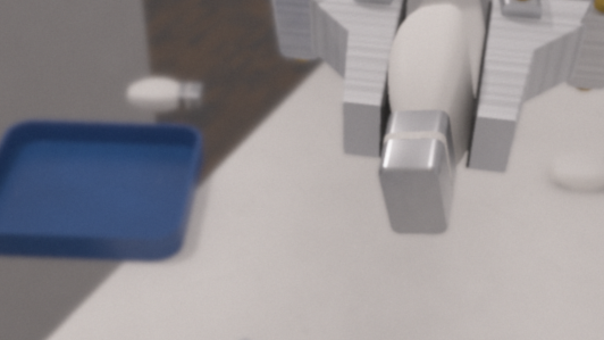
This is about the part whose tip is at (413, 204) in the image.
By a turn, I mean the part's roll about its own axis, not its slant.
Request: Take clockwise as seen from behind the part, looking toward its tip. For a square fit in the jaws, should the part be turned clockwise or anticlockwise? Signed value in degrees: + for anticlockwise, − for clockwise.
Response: 11
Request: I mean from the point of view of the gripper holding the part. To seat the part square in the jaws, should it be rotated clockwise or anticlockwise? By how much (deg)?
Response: 11° anticlockwise
